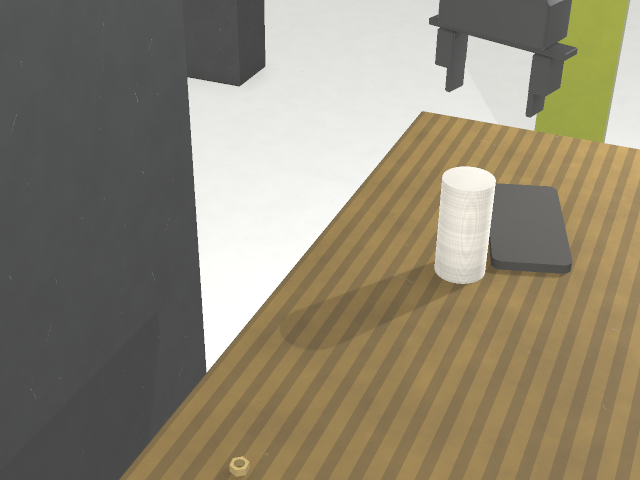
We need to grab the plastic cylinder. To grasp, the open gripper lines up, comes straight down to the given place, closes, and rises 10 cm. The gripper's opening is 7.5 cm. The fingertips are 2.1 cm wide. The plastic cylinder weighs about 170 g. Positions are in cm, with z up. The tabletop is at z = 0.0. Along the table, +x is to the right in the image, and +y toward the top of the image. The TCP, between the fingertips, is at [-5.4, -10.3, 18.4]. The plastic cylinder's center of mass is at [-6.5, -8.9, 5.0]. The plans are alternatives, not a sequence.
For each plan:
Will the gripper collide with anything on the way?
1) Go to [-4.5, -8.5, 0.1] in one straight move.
Yes
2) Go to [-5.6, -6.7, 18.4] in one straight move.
No
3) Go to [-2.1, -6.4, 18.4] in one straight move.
No
